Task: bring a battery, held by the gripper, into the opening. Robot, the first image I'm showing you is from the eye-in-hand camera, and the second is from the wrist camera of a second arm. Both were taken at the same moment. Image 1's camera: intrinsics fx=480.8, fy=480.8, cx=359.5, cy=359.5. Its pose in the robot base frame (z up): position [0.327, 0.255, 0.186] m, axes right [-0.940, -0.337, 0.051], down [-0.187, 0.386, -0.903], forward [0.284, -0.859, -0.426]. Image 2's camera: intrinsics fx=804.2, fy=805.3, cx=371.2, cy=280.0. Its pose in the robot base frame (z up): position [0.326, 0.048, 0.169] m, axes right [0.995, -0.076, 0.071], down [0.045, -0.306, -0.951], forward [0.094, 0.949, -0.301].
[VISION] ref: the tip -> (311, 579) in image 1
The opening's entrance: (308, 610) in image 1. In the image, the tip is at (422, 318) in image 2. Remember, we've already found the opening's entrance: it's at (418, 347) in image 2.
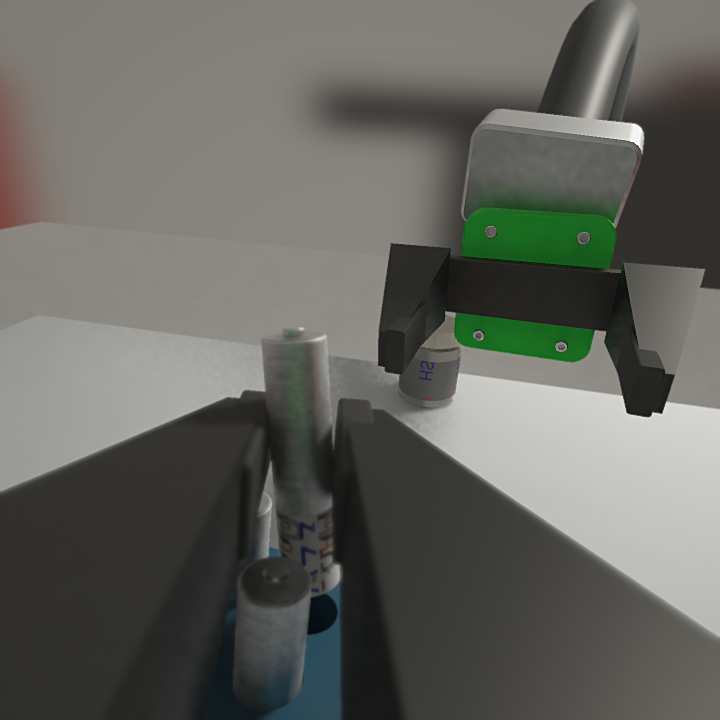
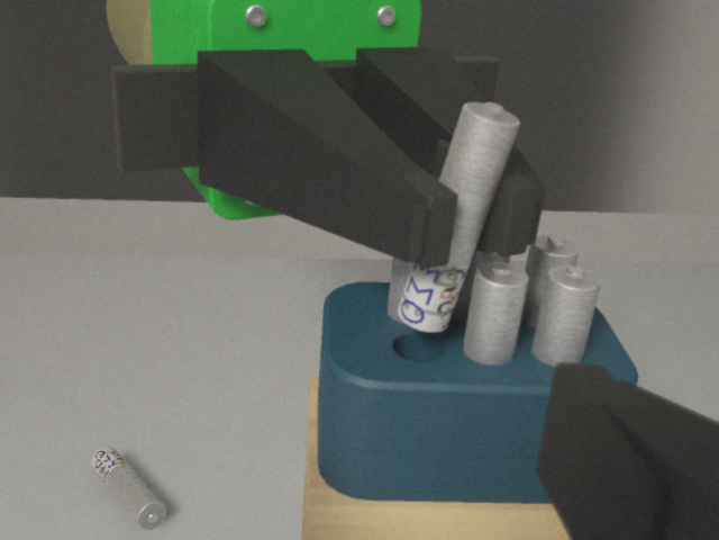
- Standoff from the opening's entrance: 7 mm

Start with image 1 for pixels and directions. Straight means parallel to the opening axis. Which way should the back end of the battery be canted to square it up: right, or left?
It should be canted right.

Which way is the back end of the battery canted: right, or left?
It's canted left.
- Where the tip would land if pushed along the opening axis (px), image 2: (418, 347)
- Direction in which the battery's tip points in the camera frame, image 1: [0.04, 0.98, 0.19]
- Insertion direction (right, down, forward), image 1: [-0.11, 0.96, 0.27]
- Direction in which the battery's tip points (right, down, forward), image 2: [-0.25, 0.85, 0.46]

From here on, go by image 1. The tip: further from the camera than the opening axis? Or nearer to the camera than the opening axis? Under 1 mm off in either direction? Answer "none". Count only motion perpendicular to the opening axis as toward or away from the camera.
none
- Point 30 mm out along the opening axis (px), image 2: (435, 213)
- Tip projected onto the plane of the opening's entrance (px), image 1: (308, 610)

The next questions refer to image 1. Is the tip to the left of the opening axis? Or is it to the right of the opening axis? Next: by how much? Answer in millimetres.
0 mm
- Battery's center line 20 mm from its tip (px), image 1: (303, 474)

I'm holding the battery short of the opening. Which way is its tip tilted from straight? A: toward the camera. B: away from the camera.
A

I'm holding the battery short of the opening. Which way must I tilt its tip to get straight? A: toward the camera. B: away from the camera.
B
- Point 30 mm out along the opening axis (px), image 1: (322, 462)
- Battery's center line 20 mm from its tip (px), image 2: (451, 231)
